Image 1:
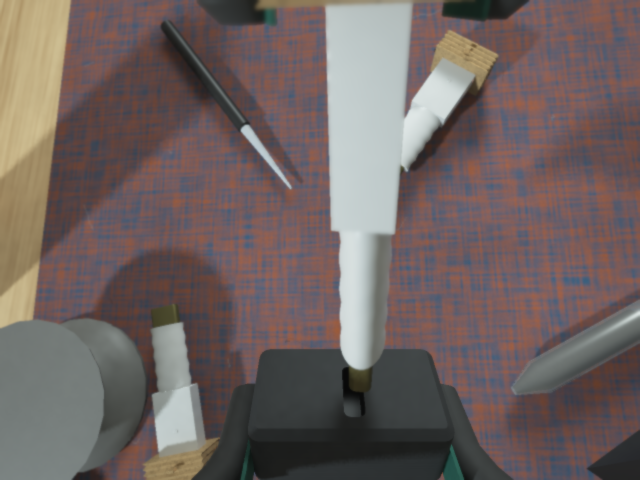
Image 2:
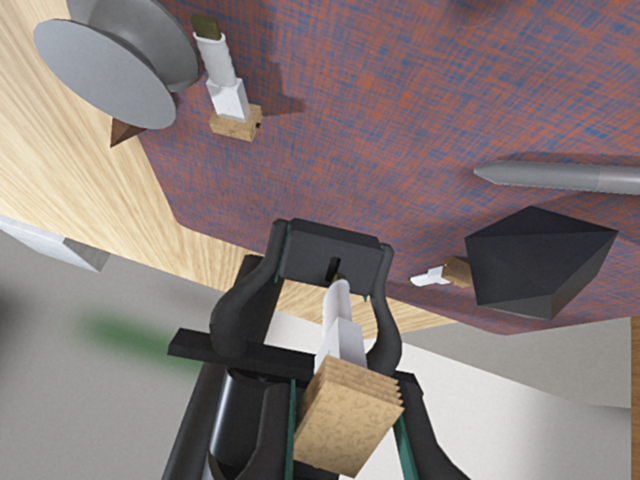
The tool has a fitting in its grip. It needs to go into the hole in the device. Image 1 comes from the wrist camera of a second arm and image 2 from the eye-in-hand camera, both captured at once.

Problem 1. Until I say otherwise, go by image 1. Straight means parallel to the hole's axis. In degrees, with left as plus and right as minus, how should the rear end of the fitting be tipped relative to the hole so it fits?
-2°
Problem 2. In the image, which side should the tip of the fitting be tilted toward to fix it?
Left
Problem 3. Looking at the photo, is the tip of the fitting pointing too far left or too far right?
It's pointing too far right.
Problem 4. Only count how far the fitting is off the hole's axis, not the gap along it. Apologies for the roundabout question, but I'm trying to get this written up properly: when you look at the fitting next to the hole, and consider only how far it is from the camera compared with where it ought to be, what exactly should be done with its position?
Move it farther from the camera
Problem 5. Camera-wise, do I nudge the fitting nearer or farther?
farther
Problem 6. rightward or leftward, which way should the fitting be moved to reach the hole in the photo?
leftward
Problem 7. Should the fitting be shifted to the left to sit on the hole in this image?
Yes
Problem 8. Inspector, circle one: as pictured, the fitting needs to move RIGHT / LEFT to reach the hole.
Left
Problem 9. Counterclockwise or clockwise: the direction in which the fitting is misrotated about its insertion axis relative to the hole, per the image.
clockwise
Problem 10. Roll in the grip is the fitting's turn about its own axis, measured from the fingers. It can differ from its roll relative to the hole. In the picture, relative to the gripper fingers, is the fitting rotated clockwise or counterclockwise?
It's rotated clockwise.
